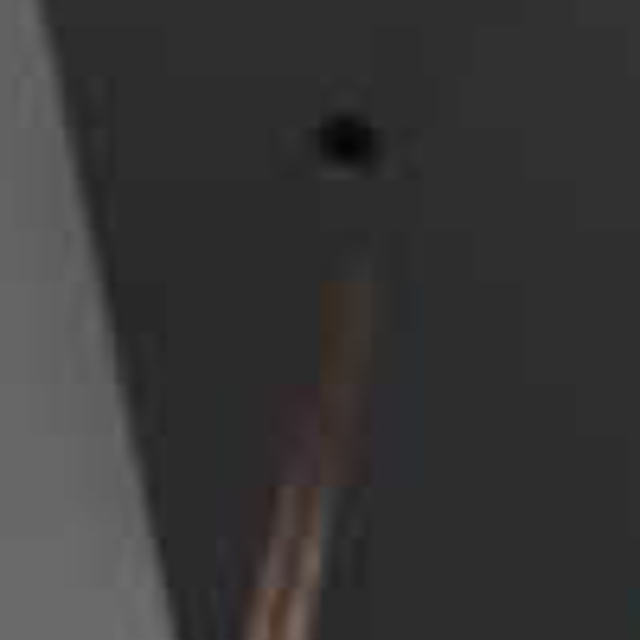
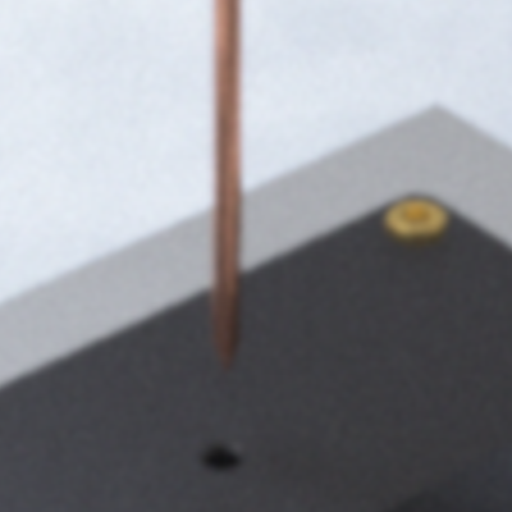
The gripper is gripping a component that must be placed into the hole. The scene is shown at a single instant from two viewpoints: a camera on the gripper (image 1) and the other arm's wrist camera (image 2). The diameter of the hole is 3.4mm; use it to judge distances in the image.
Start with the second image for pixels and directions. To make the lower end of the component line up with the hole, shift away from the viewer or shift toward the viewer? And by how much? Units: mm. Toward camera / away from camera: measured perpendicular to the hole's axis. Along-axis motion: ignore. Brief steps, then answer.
The second image: tip at (226, 371), hole at (222, 455)
The first image: tip at (367, 244), hole at (344, 148)
Let g be the gap along the axis, d the offset away from the second image's camera, and s the offset to the right in the second image
s ≈ 0.4 mm
In the second image it looks 7.8 mm out along the axis: 0.79 g + 0.61 d = 7.8
In the first image it looks 2.6 mm across the axis (right is positive): 0.95 d - 0.32 s = 2.6
Solving: g = 7.7 mm, d = 2.9 mm
=> toward, 2.9 mm
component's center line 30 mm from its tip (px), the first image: (295, 560)
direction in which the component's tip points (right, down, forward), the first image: [-0.01, -0.45, 0.89]
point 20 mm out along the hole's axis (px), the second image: (222, 280)
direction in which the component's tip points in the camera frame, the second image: [0.00, 0.80, 0.60]
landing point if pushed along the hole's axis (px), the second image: (226, 437)
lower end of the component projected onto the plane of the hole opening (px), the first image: (382, 178)
